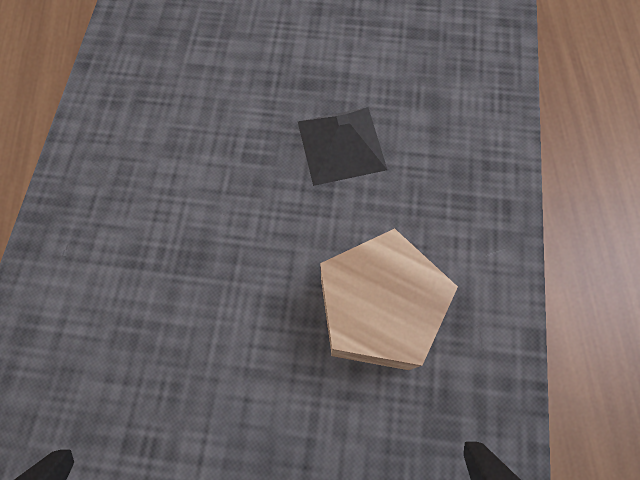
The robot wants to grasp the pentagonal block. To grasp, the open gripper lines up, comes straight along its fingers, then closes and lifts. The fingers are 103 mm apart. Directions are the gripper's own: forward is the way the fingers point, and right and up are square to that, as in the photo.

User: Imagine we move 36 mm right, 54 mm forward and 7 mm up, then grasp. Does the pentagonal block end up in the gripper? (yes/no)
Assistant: yes

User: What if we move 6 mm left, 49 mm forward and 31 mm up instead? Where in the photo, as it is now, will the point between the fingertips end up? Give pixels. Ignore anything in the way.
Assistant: (258, 268)
